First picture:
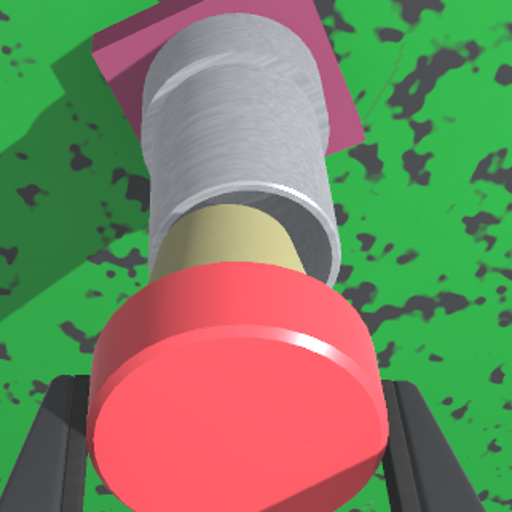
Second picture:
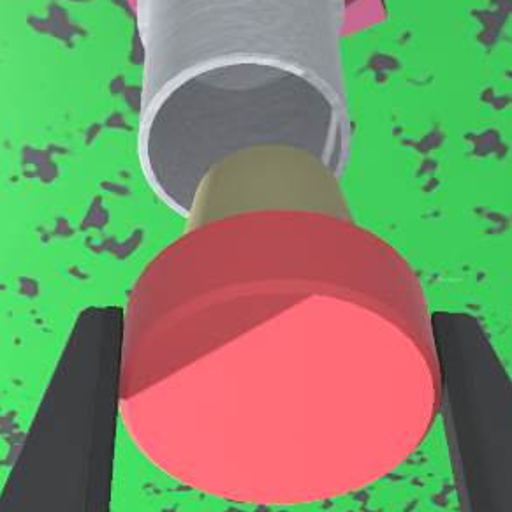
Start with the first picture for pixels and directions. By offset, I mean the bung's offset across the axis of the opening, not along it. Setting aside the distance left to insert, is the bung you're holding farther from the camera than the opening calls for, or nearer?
Nearer
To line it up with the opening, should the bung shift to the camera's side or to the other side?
the other side
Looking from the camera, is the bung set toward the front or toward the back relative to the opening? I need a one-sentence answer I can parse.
It is set toward the front.
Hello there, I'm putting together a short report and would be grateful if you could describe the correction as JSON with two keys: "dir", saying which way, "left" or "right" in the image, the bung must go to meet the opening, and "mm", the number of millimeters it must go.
{"dir": "right", "mm": 3}
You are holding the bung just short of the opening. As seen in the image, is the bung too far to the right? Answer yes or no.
No
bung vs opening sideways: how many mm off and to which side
3 mm, left
